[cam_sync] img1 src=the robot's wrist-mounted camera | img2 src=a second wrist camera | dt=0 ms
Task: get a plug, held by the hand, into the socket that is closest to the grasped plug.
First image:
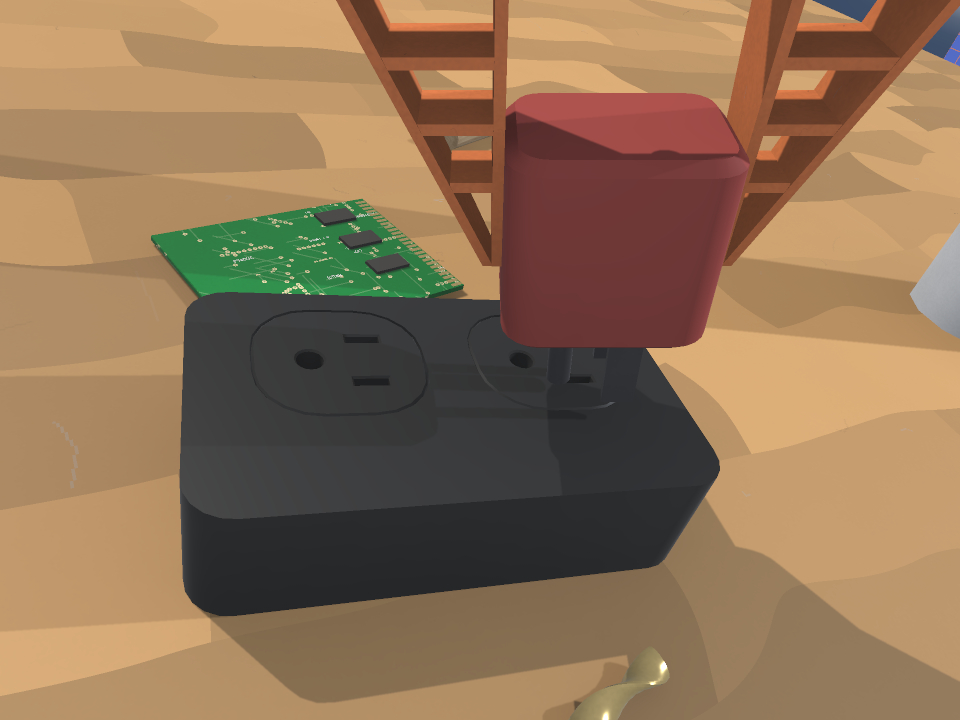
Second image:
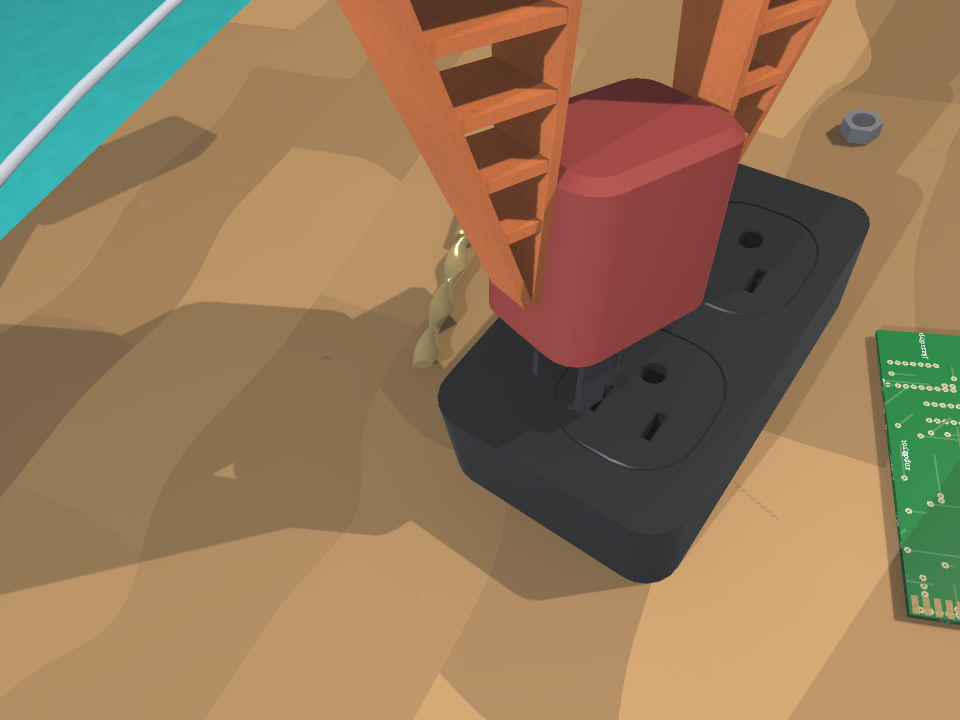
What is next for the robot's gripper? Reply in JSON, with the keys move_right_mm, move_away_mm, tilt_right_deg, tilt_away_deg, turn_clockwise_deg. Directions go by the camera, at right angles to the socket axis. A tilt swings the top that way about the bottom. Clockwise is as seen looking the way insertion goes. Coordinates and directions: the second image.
{"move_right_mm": 10.8, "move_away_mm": -1.5, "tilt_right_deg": -7, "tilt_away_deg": -12, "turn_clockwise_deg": -15}
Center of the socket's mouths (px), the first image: (546, 358)
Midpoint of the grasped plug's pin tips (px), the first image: (586, 378)
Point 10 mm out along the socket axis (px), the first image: (560, 322)
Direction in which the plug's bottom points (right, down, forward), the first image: [0.00, 0.73, 0.68]
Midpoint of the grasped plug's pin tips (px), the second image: (585, 376)
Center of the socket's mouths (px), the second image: (638, 392)
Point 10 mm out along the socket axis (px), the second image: (640, 364)
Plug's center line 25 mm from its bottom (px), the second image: (598, 278)
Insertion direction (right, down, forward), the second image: [0.14, 0.58, 0.80]
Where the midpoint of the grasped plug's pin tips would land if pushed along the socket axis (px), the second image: (585, 385)
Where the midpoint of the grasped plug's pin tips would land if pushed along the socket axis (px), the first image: (581, 390)
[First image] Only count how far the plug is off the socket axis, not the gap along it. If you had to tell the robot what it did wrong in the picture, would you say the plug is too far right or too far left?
I'd say it's too far right.
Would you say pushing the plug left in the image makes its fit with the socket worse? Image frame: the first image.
No
